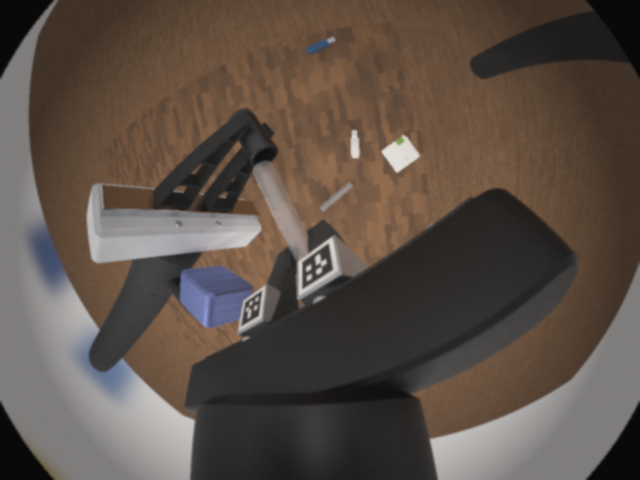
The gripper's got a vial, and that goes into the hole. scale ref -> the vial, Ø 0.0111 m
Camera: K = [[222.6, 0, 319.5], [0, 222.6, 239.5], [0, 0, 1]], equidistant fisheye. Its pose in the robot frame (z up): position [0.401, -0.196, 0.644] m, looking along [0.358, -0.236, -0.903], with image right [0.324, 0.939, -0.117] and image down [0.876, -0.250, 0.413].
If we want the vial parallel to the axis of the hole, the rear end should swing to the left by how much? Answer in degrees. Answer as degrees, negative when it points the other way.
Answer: -4
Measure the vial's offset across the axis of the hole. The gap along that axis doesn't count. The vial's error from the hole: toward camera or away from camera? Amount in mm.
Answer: Away from camera, 3.4 mm.
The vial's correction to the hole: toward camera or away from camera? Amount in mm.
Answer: Toward camera, 3.4 mm.
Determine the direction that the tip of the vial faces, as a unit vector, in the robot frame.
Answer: [-0.87, -0.25, -0.43]
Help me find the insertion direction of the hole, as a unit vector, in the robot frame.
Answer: [-0.83, -0.33, -0.44]
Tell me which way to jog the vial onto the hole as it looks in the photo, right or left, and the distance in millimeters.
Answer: Right, 4.3 millimeters
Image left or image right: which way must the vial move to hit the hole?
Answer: Image right
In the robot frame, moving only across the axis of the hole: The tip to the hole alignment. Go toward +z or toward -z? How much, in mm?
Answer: +z, 1.3 mm
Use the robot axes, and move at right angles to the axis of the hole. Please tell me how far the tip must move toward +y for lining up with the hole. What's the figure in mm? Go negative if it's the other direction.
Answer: 4.7
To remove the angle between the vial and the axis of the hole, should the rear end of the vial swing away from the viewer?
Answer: no
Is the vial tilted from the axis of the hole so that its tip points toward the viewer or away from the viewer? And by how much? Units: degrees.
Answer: toward, 2 degrees
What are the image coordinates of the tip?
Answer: (261, 166)
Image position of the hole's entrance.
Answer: (265, 156)
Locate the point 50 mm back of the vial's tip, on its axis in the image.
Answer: (303, 250)
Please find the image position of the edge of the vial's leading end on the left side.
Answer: (253, 171)
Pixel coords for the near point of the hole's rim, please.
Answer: (261, 150)
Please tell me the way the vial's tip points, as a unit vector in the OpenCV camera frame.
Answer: [-0.46, -0.88, 0.14]
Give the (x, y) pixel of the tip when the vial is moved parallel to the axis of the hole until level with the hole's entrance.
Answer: (260, 163)
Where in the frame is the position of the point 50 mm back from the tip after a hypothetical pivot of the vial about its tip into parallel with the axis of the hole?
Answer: (310, 245)
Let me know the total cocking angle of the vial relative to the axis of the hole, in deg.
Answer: 5 degrees
